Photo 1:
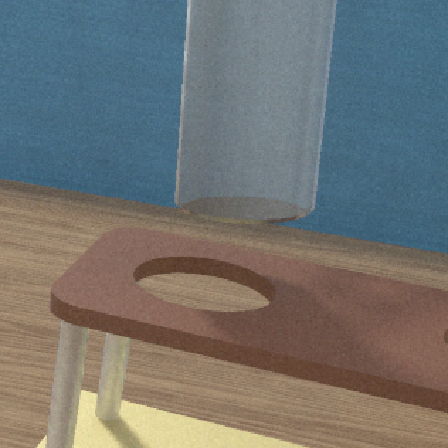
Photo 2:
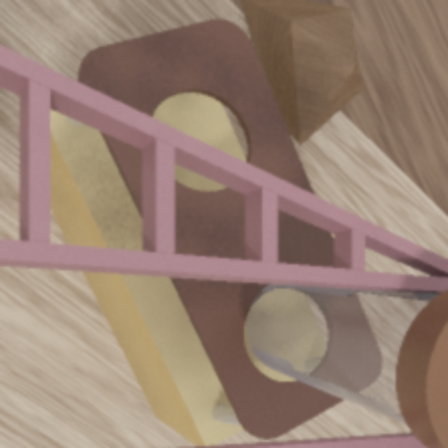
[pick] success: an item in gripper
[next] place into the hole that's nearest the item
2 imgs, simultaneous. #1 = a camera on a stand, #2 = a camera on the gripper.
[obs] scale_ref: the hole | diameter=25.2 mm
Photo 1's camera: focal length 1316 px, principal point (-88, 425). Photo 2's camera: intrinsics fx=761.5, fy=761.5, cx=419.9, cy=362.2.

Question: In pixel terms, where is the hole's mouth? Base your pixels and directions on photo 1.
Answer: (204, 282)
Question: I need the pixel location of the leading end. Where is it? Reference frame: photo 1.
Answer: (243, 209)
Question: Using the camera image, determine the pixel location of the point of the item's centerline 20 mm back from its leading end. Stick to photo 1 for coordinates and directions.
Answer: (253, 92)
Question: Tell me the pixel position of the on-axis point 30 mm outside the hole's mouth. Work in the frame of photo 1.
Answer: (235, 115)
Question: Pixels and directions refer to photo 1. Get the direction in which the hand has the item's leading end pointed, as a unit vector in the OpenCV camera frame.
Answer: [0.01, 0.93, 0.38]
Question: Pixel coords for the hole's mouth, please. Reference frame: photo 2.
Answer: (289, 334)
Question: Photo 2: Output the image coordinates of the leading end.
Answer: (291, 325)
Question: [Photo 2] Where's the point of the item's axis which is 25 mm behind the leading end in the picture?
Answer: (333, 336)
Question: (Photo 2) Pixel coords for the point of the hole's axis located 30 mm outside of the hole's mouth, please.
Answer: (340, 330)
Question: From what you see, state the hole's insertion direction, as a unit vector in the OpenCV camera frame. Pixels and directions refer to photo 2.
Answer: [-0.53, 0.00, 0.85]
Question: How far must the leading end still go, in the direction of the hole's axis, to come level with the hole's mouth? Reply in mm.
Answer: 13.3 mm
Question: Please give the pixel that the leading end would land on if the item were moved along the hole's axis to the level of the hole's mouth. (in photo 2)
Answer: (271, 327)
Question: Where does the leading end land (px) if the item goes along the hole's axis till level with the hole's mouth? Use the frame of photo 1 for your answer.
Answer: (229, 280)
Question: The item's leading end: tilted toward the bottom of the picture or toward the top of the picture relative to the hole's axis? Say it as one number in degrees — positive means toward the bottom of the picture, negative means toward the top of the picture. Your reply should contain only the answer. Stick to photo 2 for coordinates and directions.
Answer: -8
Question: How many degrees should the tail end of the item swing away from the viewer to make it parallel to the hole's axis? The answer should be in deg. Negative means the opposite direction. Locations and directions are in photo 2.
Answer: 2
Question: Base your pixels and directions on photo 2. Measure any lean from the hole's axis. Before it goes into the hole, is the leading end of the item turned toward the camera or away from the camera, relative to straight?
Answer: away
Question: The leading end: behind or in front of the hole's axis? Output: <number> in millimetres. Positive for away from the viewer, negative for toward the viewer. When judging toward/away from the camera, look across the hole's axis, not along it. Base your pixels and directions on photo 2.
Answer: -4.8
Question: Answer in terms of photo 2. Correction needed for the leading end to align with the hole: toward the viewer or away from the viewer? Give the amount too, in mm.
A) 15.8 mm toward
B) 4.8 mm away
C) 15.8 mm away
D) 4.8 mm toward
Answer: B
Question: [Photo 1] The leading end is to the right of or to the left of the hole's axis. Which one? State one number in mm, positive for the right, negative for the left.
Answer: 4.3
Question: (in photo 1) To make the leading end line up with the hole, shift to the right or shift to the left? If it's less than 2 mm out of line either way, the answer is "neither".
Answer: left
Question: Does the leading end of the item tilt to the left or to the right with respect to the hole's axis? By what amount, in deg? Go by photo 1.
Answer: 6° right
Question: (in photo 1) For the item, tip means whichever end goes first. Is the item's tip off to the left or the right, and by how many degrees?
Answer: The right, 6°
